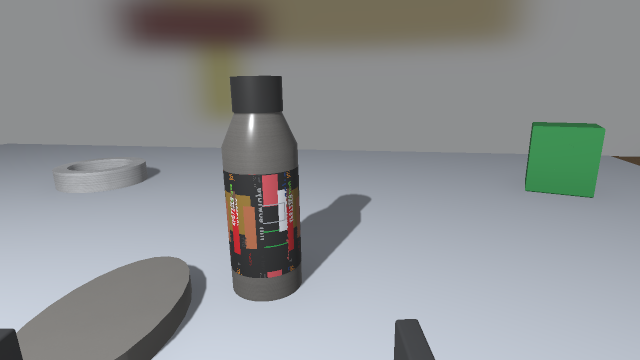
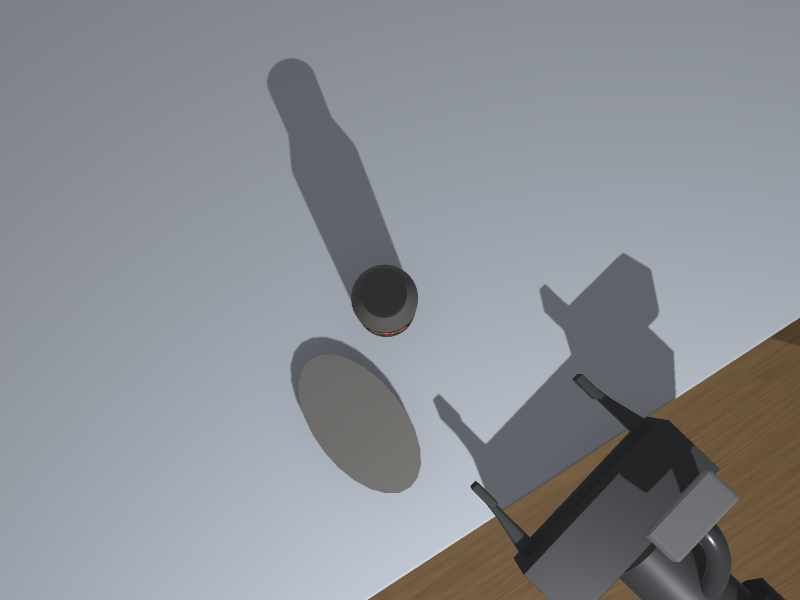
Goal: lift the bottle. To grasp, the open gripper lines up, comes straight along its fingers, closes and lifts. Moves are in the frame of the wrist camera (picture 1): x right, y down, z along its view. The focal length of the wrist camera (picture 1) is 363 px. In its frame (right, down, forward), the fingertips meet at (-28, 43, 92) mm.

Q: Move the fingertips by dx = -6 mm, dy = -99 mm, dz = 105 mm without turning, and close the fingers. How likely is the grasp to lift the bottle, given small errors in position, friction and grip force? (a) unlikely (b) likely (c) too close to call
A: b

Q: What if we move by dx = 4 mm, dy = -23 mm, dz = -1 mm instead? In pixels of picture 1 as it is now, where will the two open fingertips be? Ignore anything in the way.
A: (35, 262) and (410, 254)

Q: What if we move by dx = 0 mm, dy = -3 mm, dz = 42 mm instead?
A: (115, 289) and (370, 283)

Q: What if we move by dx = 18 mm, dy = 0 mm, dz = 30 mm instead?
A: (151, 309) and (429, 302)
